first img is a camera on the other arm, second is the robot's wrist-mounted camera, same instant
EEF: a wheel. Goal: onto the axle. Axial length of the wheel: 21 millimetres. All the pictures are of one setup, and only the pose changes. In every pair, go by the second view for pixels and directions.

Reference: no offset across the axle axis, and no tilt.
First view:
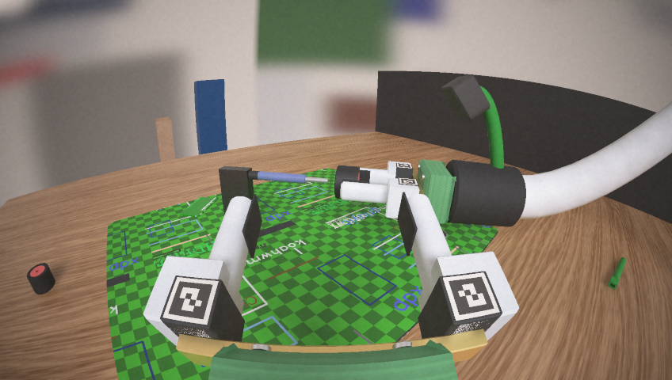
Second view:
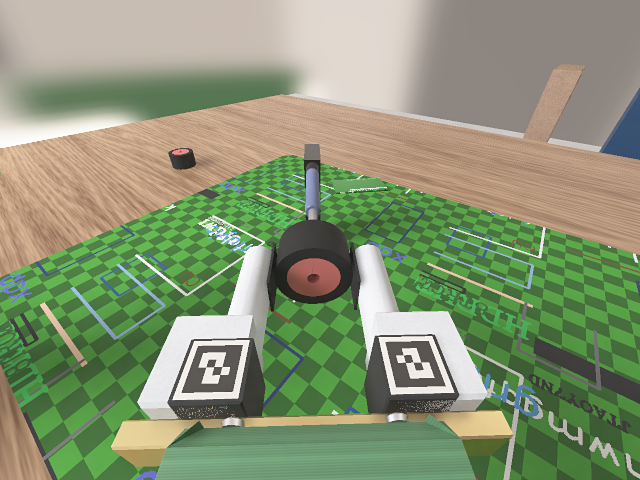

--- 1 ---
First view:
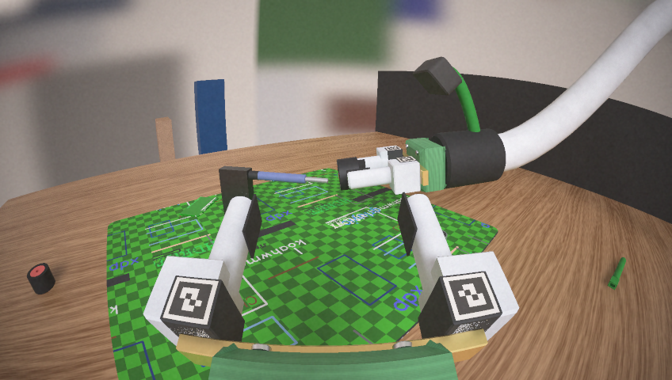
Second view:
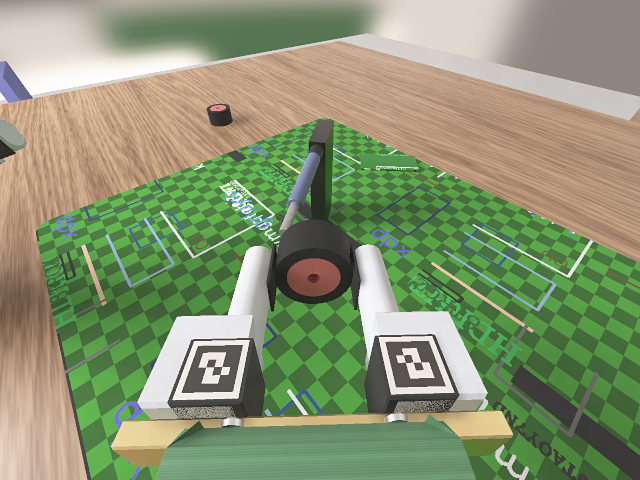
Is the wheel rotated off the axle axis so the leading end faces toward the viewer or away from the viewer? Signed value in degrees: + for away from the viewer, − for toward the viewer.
12
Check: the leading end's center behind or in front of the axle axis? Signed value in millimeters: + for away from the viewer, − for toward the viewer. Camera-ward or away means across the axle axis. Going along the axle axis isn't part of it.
-6.2
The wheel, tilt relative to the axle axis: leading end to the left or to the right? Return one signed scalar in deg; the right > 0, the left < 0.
-9
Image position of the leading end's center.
[313, 247]
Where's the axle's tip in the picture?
[283, 233]
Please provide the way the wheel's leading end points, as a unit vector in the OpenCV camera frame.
[-0.03, -0.61, 0.79]
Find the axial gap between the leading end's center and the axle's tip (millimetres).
7.7

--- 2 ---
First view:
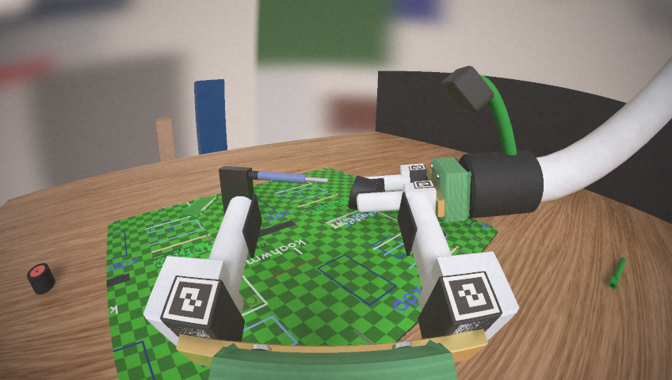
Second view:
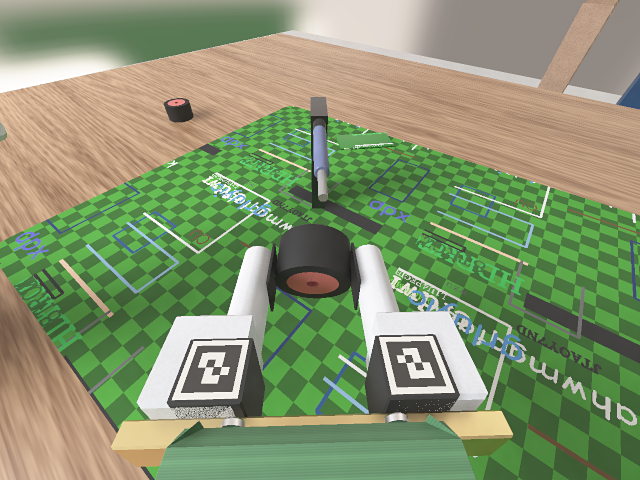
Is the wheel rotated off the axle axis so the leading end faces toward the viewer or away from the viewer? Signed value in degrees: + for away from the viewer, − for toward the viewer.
-10
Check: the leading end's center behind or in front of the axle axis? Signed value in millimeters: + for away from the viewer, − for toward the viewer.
7.0
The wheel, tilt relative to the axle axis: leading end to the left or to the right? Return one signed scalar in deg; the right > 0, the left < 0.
4
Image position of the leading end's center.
[315, 243]
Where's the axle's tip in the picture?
[323, 197]
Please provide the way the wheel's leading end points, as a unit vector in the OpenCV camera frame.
[0.04, -0.83, 0.55]
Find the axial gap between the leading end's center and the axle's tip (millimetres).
25.1

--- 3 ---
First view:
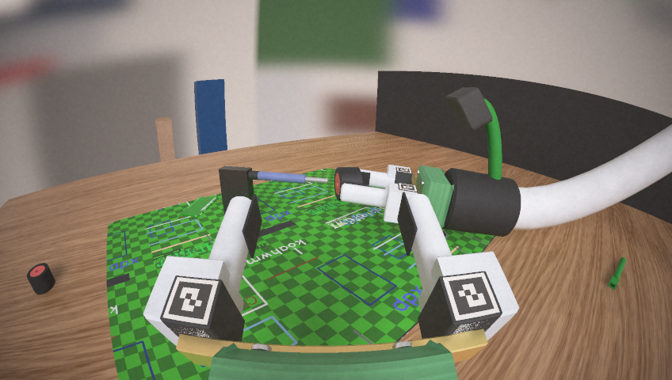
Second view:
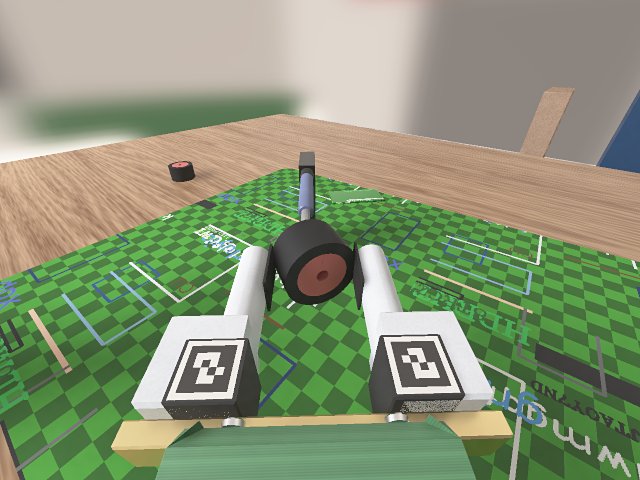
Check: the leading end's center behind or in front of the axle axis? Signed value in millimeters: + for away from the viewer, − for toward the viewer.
2.3
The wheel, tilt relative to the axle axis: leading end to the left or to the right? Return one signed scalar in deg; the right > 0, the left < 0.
-22
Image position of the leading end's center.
[305, 248]
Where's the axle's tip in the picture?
[305, 233]
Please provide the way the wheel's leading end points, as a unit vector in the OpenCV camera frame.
[-0.40, -0.53, 0.75]
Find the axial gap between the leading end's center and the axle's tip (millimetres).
9.5

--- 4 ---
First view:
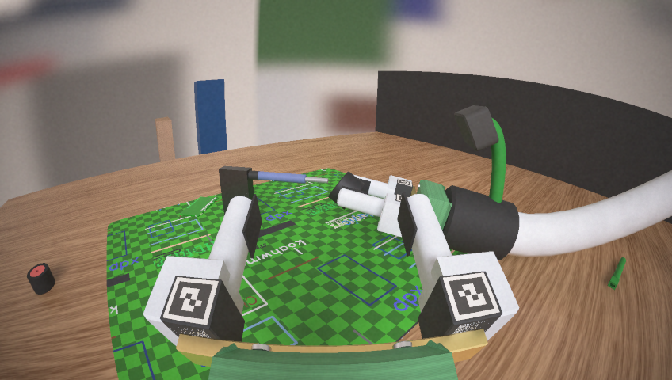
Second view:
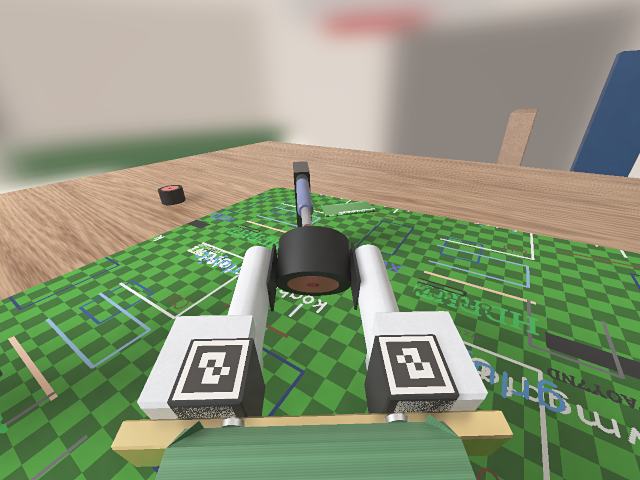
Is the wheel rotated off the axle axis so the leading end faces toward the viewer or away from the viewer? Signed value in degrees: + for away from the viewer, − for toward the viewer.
-34
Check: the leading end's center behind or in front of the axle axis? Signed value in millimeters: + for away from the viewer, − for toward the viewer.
3.1
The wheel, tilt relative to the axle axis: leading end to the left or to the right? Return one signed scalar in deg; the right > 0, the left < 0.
8
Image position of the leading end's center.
[314, 242]
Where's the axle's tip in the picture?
[307, 228]
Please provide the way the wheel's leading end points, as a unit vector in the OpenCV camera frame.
[0.01, -0.88, 0.47]
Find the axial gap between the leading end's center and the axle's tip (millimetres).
9.7
